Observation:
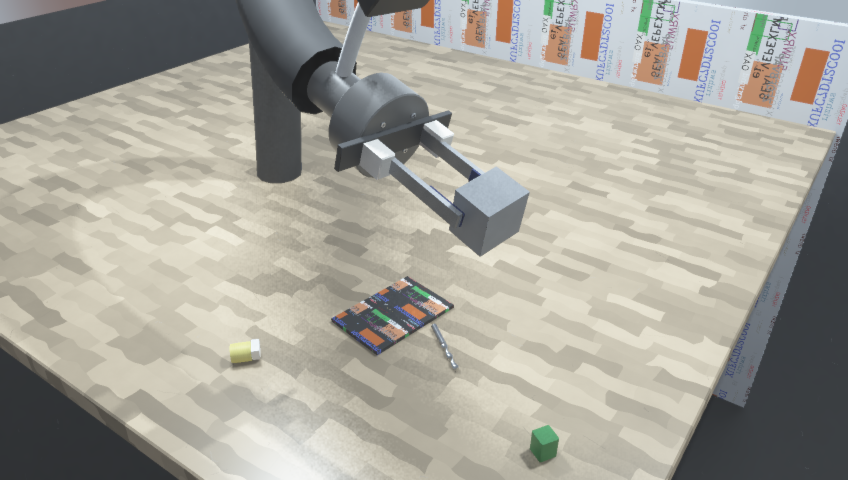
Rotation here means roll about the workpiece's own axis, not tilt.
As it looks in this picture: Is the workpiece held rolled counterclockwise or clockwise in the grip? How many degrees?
Counterclockwise, 10°

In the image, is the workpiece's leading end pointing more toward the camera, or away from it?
Toward

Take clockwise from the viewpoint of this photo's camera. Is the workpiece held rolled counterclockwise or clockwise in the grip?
Counterclockwise

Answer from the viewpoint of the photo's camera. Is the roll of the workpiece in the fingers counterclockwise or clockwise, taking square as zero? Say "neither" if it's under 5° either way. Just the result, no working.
Counterclockwise

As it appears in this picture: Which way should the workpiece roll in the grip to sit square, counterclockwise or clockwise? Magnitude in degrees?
Clockwise, 10°
